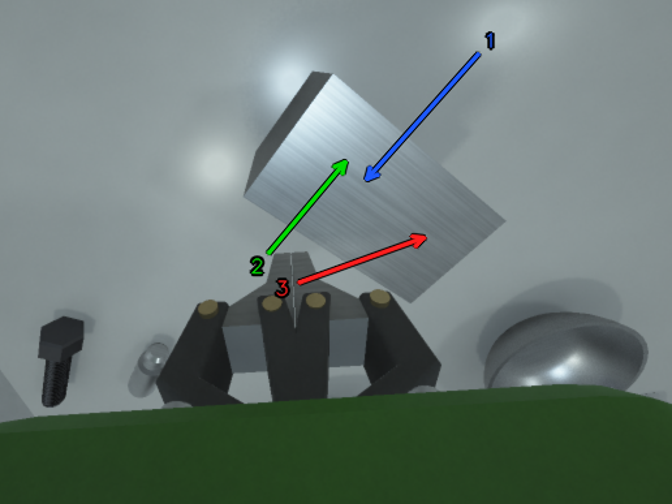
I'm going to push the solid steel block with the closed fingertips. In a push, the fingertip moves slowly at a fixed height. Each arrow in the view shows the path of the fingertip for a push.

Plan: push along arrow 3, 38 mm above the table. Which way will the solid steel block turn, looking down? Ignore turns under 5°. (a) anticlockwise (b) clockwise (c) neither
a

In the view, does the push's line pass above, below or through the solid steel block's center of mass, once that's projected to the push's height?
Below it

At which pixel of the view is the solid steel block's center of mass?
(358, 179)

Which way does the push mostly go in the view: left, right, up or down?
right

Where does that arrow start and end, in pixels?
From (299, 282) to (423, 237)
